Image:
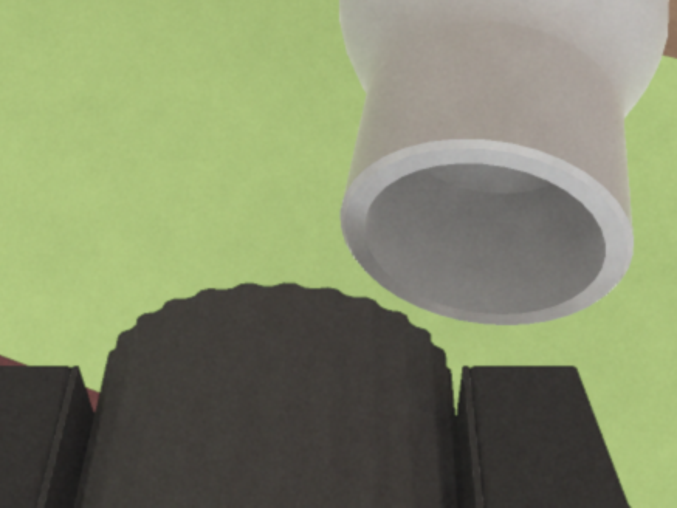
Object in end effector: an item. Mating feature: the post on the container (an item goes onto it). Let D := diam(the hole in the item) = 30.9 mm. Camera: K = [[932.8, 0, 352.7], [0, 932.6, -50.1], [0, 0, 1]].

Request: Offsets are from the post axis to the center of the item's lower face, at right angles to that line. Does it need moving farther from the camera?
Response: No.
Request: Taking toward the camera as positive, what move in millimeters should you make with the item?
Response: 10.7 mm
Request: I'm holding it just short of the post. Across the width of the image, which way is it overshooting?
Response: To the left.
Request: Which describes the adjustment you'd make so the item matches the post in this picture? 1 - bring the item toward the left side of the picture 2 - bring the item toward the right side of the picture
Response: 2
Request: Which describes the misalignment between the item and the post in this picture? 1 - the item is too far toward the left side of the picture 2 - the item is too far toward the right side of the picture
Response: 1
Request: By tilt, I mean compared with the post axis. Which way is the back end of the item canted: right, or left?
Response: It's canted right.
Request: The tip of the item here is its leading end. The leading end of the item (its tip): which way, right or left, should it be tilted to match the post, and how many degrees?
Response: Right, 10°
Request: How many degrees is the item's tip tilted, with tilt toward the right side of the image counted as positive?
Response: -10°
